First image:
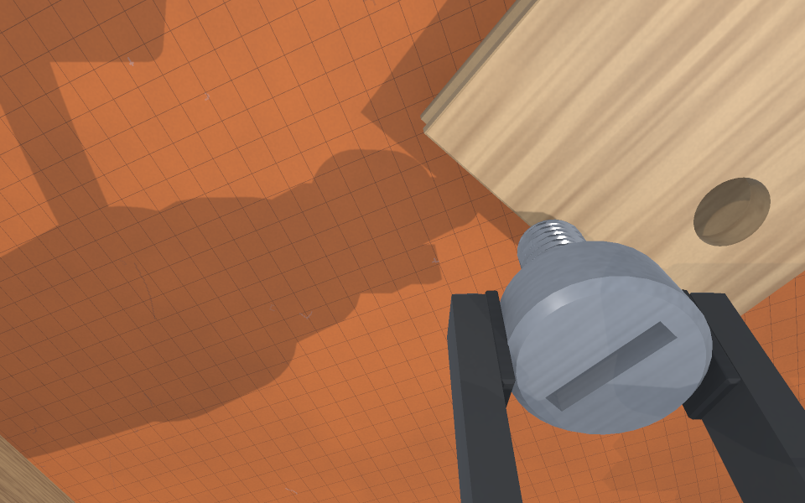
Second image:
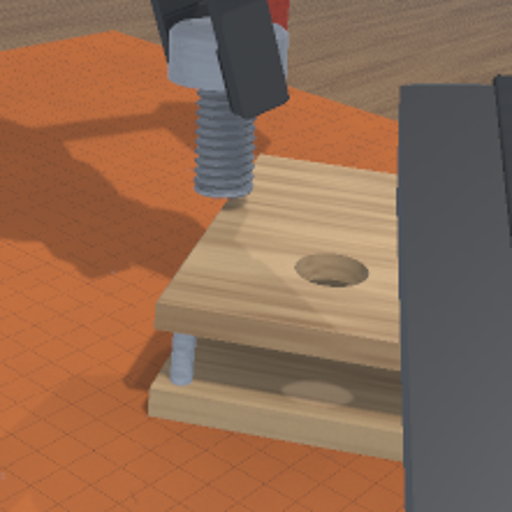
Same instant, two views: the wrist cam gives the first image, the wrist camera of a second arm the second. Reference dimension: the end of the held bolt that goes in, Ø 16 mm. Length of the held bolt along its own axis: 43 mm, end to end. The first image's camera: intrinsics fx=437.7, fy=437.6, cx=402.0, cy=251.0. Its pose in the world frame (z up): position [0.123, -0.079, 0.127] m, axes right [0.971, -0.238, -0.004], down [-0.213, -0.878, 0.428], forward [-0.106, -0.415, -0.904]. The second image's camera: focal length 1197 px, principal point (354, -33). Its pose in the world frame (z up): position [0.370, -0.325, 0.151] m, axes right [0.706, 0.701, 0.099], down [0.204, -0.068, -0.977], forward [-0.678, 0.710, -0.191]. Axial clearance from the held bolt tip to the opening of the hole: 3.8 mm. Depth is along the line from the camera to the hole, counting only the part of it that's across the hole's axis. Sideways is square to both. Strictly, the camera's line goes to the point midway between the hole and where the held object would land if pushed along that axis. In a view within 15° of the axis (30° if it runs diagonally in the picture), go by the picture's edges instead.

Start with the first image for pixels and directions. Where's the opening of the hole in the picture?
(731, 213)
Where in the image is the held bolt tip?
(549, 248)
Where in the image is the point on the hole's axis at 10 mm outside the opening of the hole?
(762, 229)
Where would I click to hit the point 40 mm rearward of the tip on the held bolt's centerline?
(600, 354)
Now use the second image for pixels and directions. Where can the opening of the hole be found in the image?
(331, 269)
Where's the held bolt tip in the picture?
(223, 190)
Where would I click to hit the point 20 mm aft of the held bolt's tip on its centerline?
(226, 115)
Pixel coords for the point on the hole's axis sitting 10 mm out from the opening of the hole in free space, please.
(336, 230)
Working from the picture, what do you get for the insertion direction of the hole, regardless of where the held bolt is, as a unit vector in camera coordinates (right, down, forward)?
[-0.10, 0.98, 0.19]
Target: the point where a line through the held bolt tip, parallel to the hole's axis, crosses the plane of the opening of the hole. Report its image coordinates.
(222, 203)
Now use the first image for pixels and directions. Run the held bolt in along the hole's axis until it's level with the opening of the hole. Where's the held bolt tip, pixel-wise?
(545, 242)
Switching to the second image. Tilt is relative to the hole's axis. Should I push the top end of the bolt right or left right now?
Right
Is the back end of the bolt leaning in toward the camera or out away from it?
away
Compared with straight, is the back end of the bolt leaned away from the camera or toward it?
Away from the camera
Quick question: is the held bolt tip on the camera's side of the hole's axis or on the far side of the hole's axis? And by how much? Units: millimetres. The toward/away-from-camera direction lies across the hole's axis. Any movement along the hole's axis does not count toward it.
far side, 34.0 mm
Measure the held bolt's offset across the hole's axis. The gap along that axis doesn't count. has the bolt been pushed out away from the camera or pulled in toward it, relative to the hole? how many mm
pushed out away from the camera, 34.0 mm
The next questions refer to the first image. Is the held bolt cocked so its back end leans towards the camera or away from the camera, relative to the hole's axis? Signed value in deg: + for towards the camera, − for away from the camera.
4
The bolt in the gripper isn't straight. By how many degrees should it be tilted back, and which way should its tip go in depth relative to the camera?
4°, tip toward the camera
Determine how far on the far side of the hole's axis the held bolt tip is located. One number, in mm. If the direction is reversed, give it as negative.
-31.1
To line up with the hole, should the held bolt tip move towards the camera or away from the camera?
away
